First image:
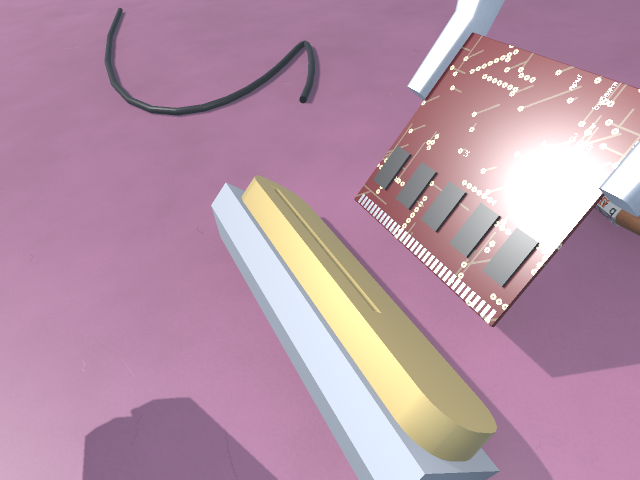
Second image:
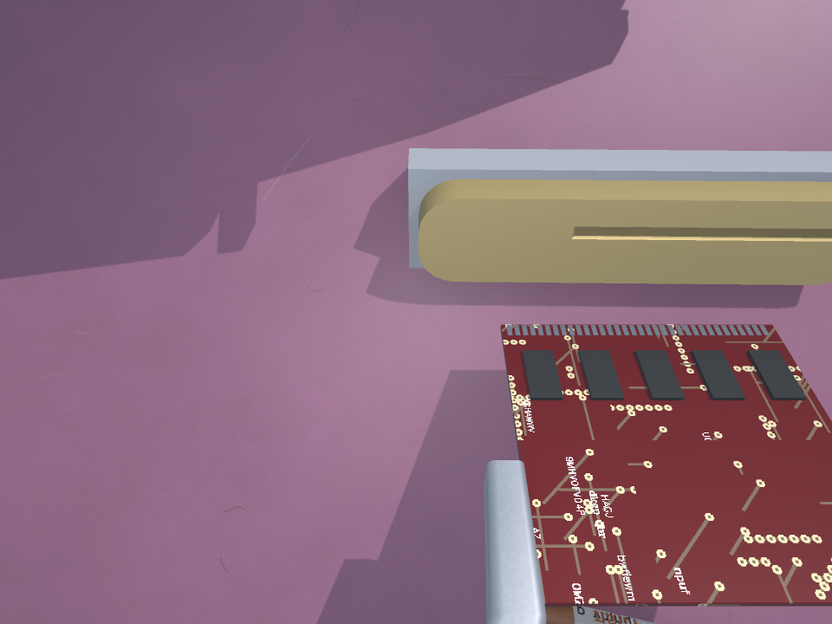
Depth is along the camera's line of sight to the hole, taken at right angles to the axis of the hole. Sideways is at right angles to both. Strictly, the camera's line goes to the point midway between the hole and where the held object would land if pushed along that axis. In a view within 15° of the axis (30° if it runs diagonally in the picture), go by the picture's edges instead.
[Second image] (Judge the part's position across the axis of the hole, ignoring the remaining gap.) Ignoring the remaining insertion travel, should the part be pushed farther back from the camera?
No.
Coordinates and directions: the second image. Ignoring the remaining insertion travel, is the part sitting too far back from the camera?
Yes.
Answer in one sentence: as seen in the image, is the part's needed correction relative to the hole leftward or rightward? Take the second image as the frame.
Its needed correction is rightward.
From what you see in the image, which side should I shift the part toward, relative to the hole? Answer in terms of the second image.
The right
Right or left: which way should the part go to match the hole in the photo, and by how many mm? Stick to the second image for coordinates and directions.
Right, 27 mm
